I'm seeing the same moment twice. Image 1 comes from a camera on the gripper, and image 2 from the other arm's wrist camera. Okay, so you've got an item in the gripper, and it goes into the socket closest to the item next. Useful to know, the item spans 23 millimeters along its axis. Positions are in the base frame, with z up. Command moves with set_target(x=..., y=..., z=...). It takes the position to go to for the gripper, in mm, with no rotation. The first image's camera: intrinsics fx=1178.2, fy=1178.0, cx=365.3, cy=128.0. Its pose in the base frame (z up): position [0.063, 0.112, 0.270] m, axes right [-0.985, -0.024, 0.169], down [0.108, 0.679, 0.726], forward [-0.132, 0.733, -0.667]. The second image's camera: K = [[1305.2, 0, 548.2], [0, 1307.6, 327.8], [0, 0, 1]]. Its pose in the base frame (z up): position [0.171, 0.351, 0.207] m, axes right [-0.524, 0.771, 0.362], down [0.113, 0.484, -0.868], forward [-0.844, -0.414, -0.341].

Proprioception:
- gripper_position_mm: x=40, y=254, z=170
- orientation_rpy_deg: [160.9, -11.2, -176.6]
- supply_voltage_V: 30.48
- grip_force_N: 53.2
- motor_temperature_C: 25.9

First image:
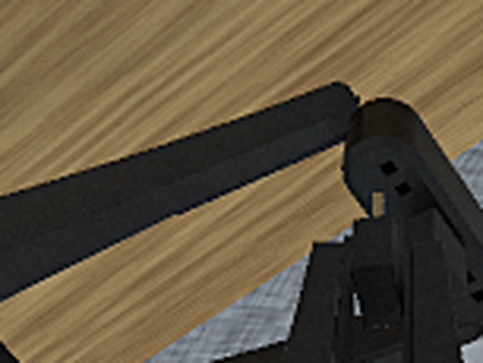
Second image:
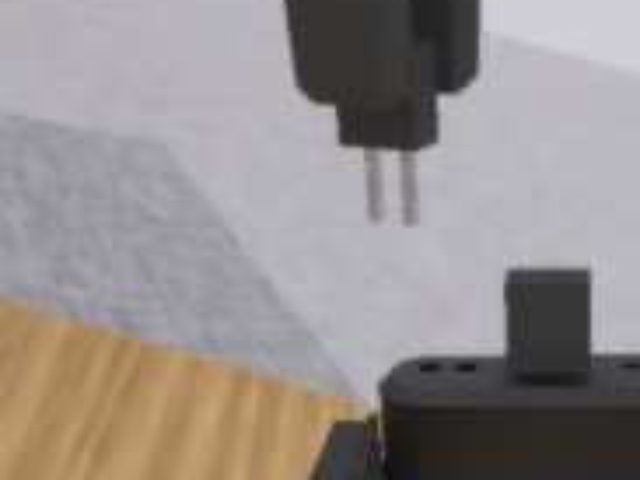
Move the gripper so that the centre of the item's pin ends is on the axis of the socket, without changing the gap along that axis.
set_target(x=38, y=260, z=172)
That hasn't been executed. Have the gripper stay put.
set_target(x=40, y=254, z=170)
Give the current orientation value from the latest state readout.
[160.9, -11.2, -176.6]
